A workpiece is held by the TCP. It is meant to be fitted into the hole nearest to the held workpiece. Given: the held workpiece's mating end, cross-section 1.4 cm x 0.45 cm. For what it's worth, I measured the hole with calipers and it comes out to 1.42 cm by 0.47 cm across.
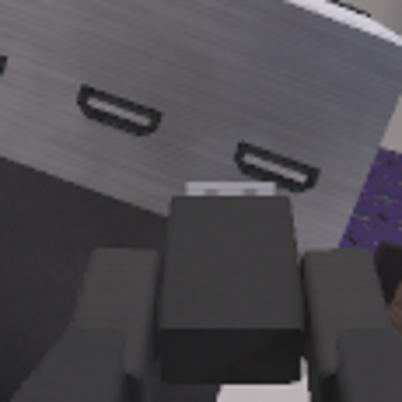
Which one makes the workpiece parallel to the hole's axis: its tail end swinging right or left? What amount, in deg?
3° left

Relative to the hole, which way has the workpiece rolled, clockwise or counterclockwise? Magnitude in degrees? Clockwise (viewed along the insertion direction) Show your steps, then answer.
Across its tip, its midline runs from [188, 193] to [273, 193]
Matched to the hole, that would run from [190, 180] to [270, 206]
So it's rolled about 20° counterclockwise
Answer: 20° counterclockwise

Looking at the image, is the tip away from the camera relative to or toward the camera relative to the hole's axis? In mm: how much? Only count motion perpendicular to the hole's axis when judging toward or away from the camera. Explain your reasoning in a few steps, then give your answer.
Tip at [230, 193], hole at [275, 169]
Gap along the axis ≈ 7.0 mm
Pushed straight in, it lands at [232, 181]
Its miss has a component of 14.7 px away from the camera
Scale that way ≈ 5.62 px/mm
Offset = 14.7 / 5.62 = 2.6 mm
Answer: 2.6 mm away

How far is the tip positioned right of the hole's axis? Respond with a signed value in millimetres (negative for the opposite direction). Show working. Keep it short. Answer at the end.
Tip at [230, 193], hole at [275, 169]
Gap along the axis ≈ 7.0 mm
Pushed straight in, it lands at [232, 181]
Its miss has a component of 42.1 px left
Scale that way ≈ 5.82 px/mm
Offset = 42.1 / 5.82 = 7.2 mm
Answer: -7.2

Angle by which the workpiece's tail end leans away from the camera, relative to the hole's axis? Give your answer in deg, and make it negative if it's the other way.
10

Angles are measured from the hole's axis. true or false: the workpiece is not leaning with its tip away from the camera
true

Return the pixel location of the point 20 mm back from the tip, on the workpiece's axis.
[230, 256]

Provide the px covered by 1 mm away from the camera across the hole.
5.6

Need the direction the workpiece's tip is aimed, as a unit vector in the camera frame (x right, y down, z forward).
[0.00, -0.41, 0.91]

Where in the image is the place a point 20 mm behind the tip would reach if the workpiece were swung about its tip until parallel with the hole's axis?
[224, 232]
